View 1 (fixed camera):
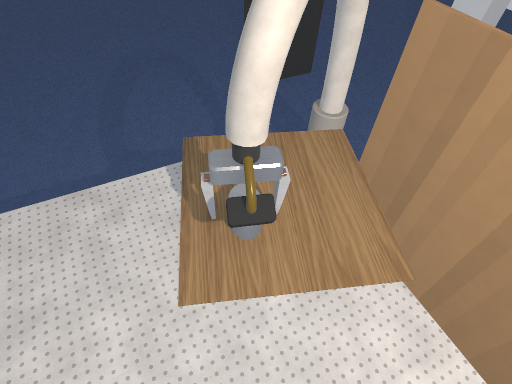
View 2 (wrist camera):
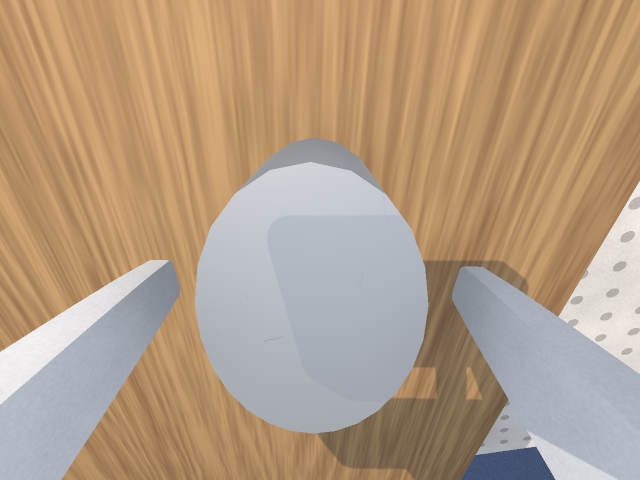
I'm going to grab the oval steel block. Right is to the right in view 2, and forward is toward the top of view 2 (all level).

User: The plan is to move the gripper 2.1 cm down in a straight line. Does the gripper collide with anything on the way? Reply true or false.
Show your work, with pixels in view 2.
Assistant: Path of the gripper's tip: (316, 278) to (317, 250)
Height above the table: 1.5 cm to -0.7 cm
After 1.6 cm, a finger hits the table at (455, 248).
Answer: true
